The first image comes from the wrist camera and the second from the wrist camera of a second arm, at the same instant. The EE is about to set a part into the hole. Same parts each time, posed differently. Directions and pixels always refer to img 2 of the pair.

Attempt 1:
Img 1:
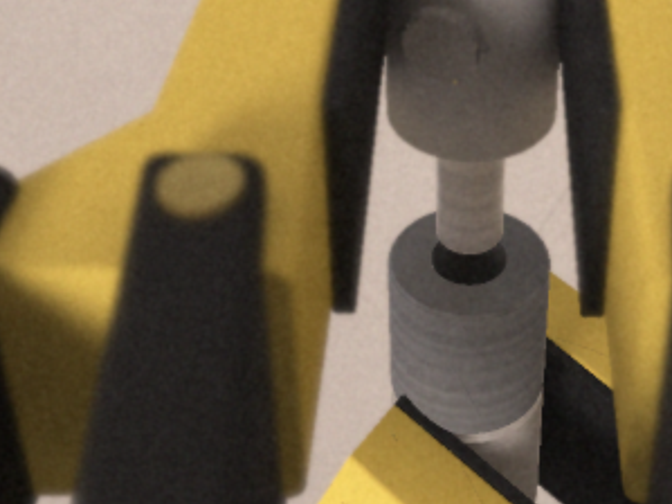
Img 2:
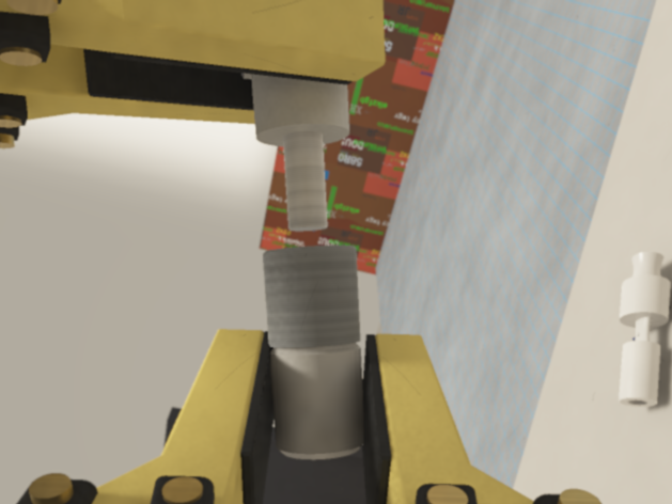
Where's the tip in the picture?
(308, 228)

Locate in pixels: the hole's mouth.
(309, 249)

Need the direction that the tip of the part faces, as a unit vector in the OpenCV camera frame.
[0.06, 0.99, 0.16]

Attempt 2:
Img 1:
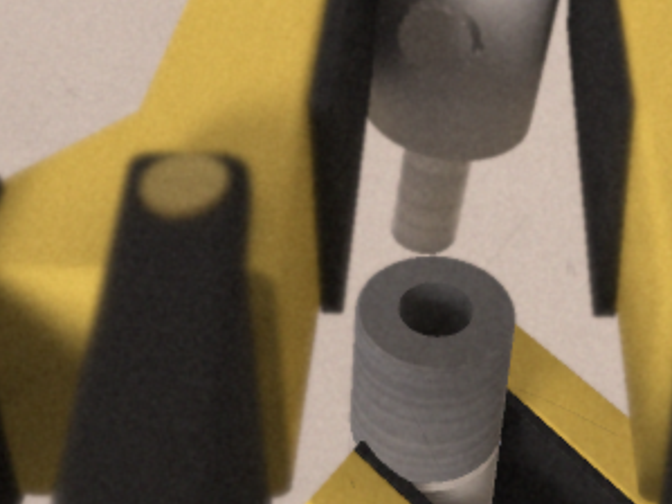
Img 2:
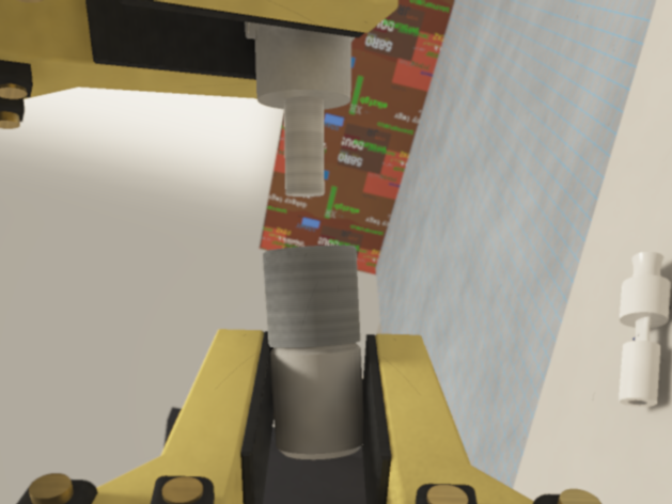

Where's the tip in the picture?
(304, 195)

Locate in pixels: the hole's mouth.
(309, 249)

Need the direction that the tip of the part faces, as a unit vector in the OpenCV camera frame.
[0.01, 0.97, 0.23]

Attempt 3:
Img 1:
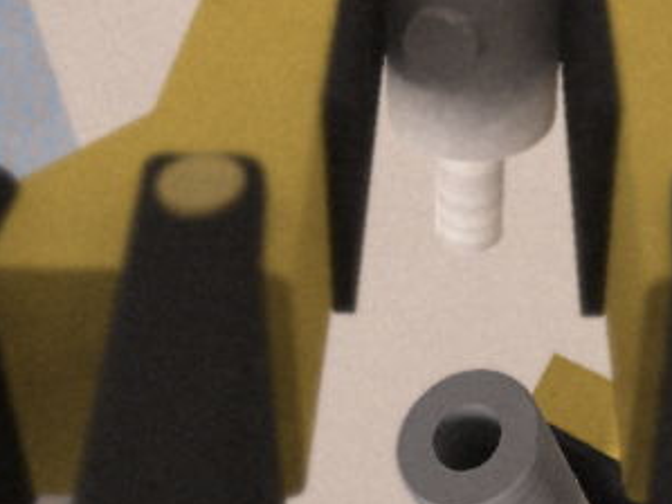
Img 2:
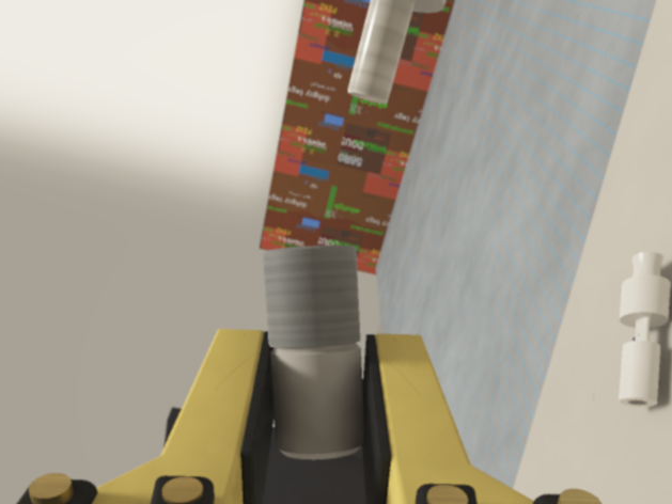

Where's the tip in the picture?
(367, 98)

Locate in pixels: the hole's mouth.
(309, 249)

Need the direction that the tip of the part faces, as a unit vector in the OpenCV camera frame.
[-0.26, 0.91, 0.33]

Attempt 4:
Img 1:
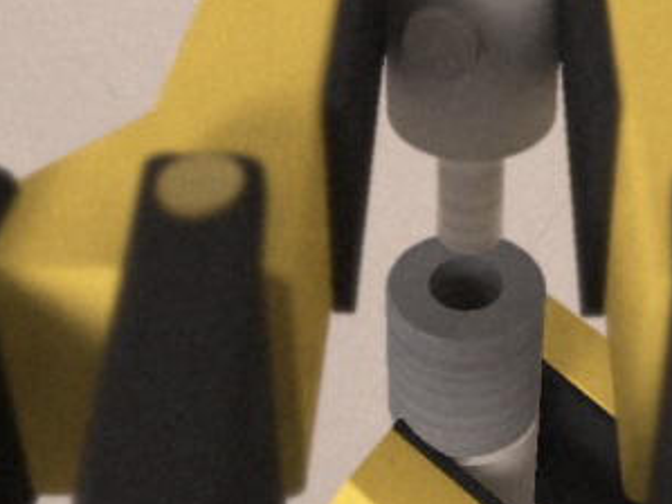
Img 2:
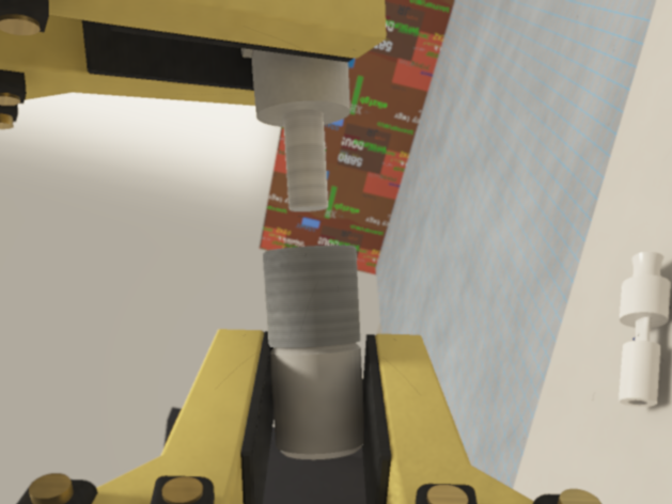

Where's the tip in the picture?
(308, 208)

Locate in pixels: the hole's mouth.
(309, 249)

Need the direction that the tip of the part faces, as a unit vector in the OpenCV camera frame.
[0.06, 0.99, 0.16]

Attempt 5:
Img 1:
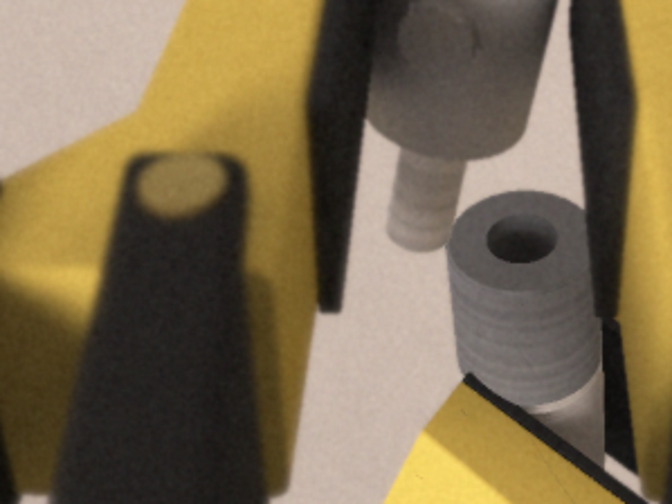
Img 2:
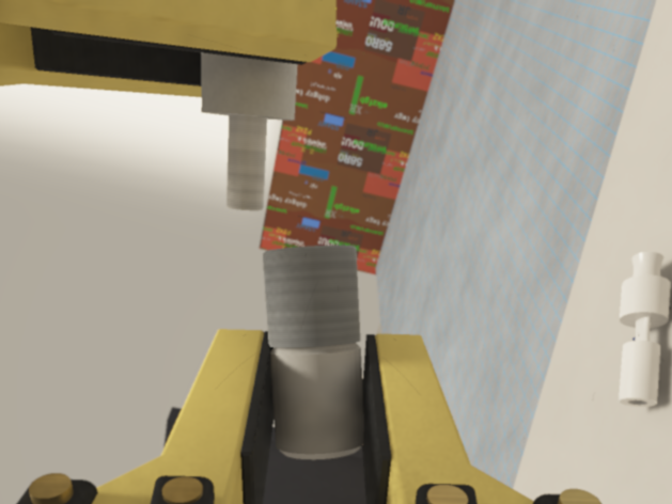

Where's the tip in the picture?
(245, 208)

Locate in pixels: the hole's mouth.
(309, 249)

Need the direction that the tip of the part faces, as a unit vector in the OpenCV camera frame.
[-0.07, 0.93, 0.36]

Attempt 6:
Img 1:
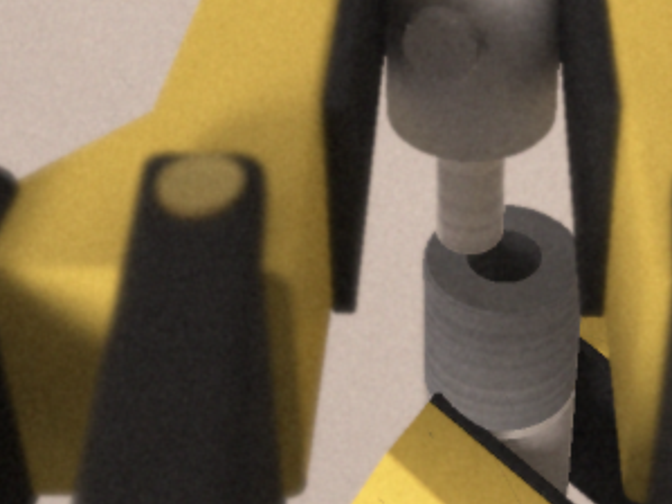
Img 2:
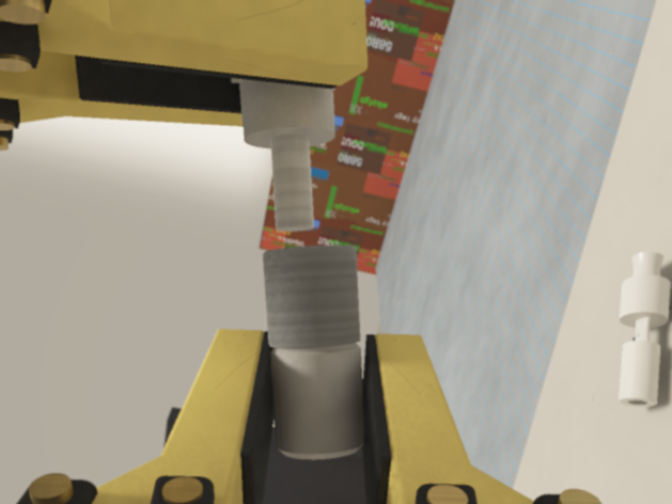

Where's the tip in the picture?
(295, 229)

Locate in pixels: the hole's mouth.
(309, 249)

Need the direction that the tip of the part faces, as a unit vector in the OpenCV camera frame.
[0.06, 0.99, 0.16]
